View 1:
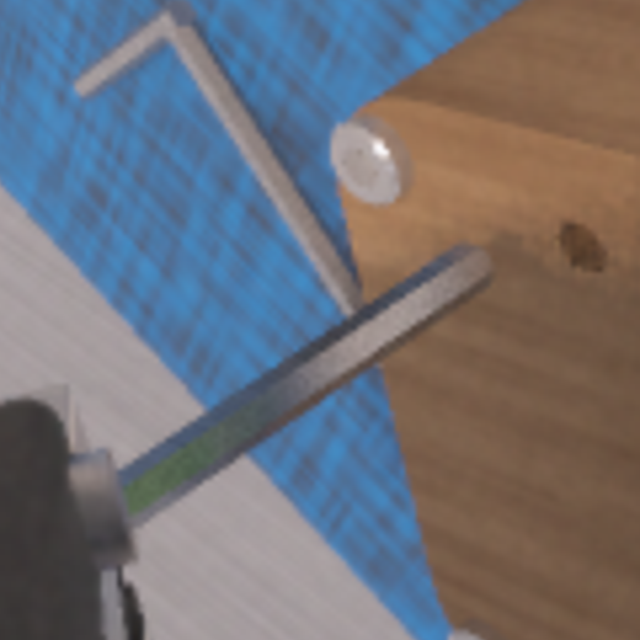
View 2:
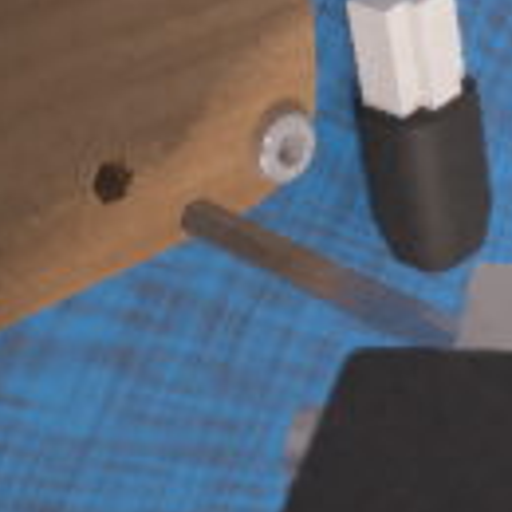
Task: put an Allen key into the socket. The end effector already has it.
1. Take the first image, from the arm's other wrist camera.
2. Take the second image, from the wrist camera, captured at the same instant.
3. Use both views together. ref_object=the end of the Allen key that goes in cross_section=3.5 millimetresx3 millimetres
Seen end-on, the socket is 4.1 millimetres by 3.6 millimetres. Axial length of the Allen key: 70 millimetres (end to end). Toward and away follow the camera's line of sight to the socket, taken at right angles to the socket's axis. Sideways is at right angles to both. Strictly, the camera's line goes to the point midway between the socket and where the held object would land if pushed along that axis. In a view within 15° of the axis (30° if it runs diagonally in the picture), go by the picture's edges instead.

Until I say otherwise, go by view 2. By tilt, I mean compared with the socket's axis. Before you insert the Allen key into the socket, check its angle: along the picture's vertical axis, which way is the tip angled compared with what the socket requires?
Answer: Up
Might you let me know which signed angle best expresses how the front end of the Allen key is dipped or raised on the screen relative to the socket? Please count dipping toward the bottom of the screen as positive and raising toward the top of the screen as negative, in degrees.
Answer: -2°
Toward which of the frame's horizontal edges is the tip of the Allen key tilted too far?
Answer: Toward the top edge
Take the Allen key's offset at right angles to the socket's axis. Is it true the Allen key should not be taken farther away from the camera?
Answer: Yes
